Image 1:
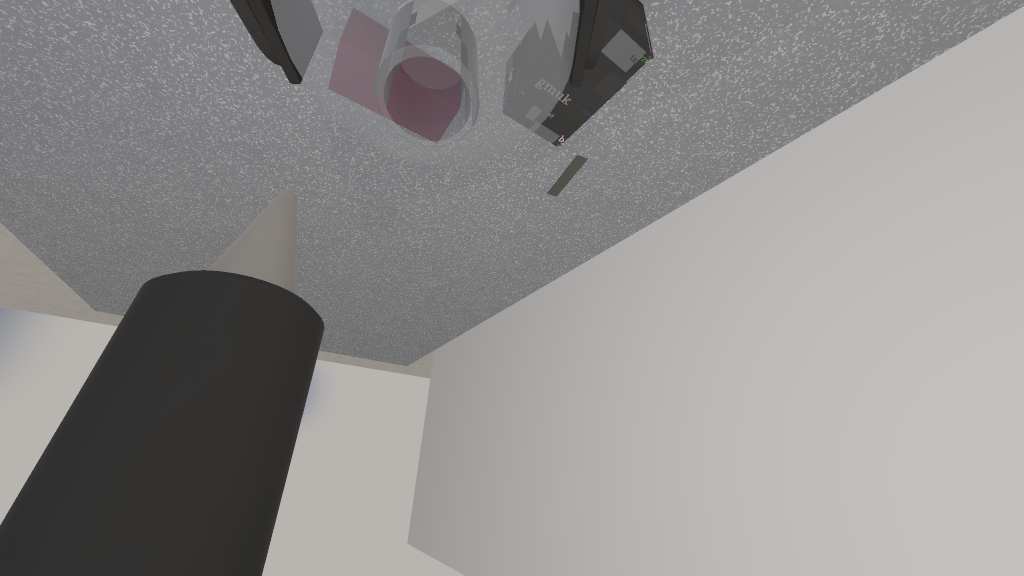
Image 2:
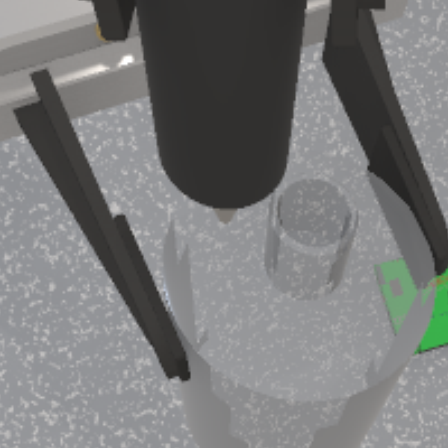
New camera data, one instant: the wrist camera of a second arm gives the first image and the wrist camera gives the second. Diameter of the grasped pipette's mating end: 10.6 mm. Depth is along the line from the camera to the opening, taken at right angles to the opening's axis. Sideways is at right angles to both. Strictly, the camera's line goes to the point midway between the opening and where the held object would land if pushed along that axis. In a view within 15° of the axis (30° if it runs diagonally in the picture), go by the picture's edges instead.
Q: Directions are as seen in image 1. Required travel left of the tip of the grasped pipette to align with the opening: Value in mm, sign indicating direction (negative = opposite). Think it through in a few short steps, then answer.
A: Tip at (288, 195), opening at (428, 102)
Gap along the axis ≈ 16.5 mm
Pushed straight in, it lands at (315, 130)
Its miss has a component of 102.0 px left
Scale that way ≈ 6.8 px/mm
Offset = 102.0 / 6.8 = 15.0 mm
Final answer: -15.0
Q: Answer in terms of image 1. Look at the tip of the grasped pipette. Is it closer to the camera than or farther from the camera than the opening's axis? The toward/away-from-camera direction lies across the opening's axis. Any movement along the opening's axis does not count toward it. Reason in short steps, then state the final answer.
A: Image 1: tip at (288, 195), opening at (428, 102)
Image 2: tip at (225, 217), opening at (314, 212)
Let g be the gap along the axis, d the offset away from image 1's camera, and s the offset to the right in image 1
s ≈ -15.0 mm
In image 1 it looks 16.0 mm out along the axis: 0.47 g + 0.86 d + 0.2 s = 16.0
In image 2 it looks -3.8 mm out along the axis: 0.52 g - 0.85 d + 0.08 s = -3.8
Solving: g = 16.4 mm, d = 13.1 mm
Final answer: farther
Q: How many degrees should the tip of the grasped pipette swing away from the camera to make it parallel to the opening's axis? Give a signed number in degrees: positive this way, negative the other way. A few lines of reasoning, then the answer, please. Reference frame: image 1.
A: If it were straight, the grasped pipette would be seen about 46° from end-on
It's seen about 49° from end-on
Its back end leans 49 - 46 = 3° farther from the camera, so its tip points closer to the camera
Final answer: 3
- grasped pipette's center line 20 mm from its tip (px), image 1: (239, 320)
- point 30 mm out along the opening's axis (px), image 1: (413, 237)
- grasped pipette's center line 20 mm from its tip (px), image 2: (223, 147)
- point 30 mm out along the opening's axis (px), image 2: (334, 105)
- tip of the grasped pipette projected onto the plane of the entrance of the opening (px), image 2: (225, 266)
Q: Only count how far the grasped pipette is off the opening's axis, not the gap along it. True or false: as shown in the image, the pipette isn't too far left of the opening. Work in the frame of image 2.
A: False
